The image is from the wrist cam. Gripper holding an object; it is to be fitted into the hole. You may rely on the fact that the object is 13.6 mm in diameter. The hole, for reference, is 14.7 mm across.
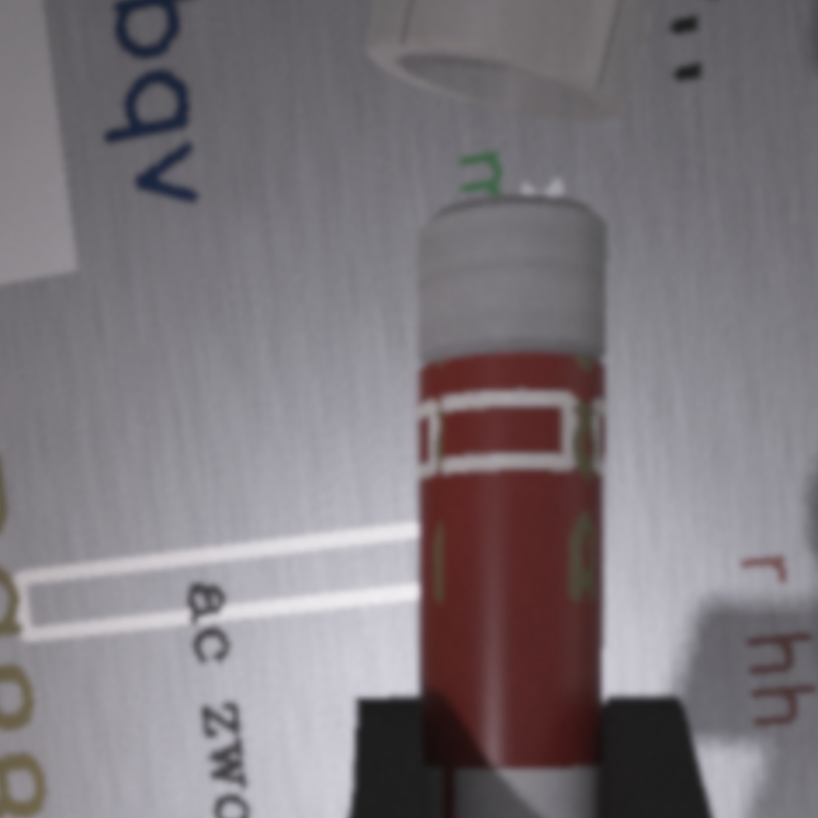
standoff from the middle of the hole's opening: 8.6 mm
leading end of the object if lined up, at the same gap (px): (467,209)
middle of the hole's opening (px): (496,84)
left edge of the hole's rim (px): (396,61)
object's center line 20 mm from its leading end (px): (511,498)
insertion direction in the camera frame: [0.22, -0.94, -0.25]
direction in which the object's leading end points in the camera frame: [0.00, -1.00, -0.08]
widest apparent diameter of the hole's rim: 204 px
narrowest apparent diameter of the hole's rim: 40 px

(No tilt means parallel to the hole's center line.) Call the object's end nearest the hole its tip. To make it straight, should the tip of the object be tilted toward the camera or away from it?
The tip should be tilted 10° toward the camera.

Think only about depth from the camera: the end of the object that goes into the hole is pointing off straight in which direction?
Away from the camera
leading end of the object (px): (512,218)

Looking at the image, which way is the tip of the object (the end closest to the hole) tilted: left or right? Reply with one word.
left

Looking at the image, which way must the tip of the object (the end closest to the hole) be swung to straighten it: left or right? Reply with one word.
right
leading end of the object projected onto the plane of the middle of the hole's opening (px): (542,91)
